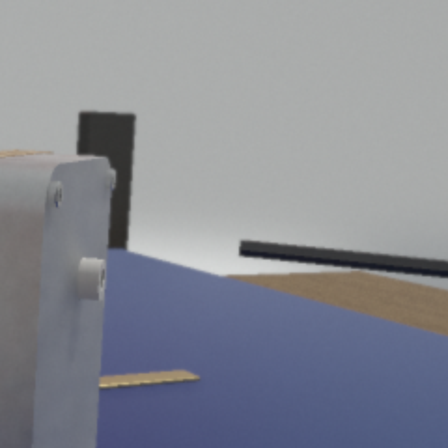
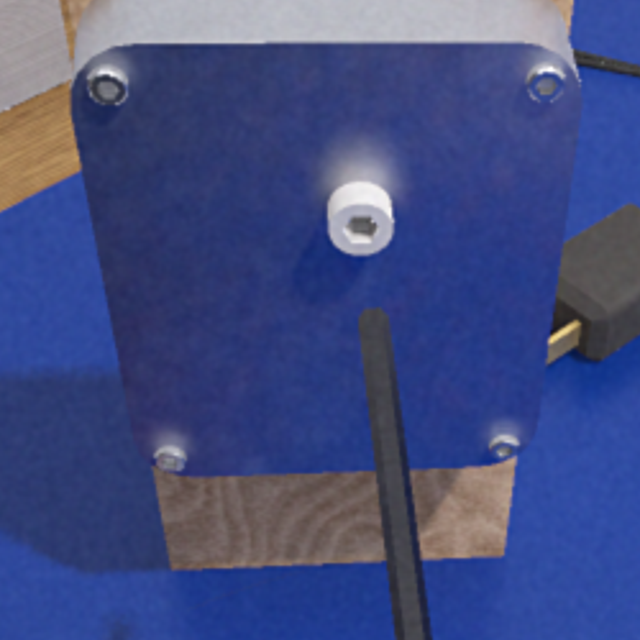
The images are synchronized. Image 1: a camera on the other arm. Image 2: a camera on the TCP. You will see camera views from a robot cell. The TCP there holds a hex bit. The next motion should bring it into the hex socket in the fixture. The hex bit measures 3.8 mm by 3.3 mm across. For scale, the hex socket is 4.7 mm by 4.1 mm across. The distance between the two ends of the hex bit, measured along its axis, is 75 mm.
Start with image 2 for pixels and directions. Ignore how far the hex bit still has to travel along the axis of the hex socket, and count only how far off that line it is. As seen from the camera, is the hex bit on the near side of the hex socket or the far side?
near
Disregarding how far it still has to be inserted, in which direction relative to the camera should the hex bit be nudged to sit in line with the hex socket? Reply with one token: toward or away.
away
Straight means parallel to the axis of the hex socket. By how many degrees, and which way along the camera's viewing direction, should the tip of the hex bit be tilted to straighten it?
2° away from the camera
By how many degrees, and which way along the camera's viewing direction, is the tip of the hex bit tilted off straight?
2° toward the camera
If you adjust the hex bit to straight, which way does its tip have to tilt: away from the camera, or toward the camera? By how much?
Away from the camera, 2 degrees
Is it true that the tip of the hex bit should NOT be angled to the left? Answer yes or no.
yes
